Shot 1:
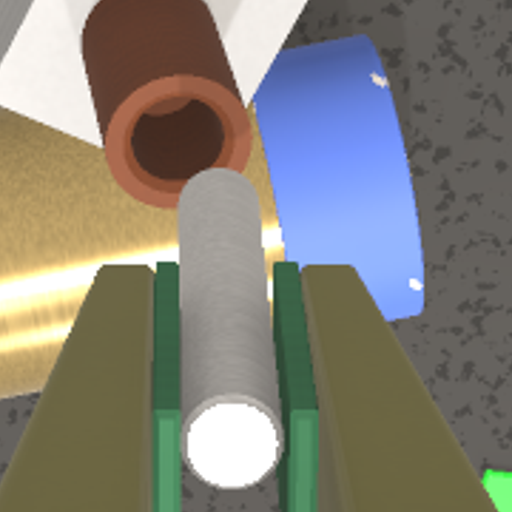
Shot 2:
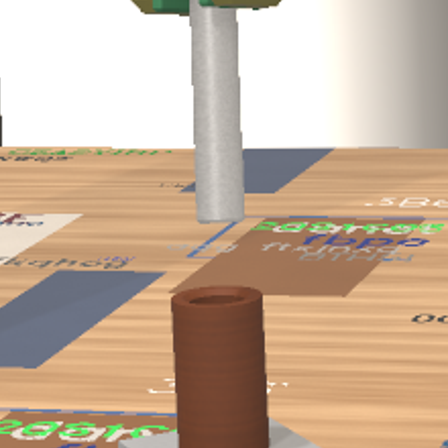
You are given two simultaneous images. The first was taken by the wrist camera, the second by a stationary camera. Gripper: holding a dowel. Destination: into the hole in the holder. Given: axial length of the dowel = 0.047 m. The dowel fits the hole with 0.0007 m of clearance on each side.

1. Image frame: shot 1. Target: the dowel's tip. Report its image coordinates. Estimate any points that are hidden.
[218, 205]
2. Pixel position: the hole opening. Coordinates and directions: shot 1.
[179, 143]
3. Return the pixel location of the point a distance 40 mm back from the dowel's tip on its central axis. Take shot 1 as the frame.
[229, 399]
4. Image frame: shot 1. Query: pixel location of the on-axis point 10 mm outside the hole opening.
[195, 199]
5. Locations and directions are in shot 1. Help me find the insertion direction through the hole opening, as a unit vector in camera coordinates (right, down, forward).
[-0.13, -0.49, 0.86]
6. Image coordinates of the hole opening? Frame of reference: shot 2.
[216, 296]
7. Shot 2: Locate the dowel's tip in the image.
[220, 222]
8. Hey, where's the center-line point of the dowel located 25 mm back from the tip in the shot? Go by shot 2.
[214, 31]
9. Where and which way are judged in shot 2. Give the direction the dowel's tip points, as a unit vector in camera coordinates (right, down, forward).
[0.04, 0.99, -0.12]
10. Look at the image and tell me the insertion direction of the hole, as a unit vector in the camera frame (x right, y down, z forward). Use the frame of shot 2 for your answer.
[0.05, 1.00, 0.08]
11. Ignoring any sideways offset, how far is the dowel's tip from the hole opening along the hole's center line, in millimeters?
10 mm
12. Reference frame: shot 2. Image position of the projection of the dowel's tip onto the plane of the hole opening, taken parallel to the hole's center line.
[224, 298]
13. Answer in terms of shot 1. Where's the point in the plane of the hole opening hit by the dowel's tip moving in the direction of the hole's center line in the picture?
[201, 148]
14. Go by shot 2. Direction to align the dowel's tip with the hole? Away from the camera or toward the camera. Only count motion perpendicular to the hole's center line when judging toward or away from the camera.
away
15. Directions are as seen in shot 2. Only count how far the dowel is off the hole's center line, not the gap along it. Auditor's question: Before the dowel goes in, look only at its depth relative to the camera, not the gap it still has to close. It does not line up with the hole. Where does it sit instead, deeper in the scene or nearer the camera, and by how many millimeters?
Nearer the camera, 2 mm
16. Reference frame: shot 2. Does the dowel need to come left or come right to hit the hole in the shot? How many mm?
Left, 1 mm
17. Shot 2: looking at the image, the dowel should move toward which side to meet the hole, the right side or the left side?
the left side
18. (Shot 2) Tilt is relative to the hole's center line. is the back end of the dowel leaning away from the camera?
yes
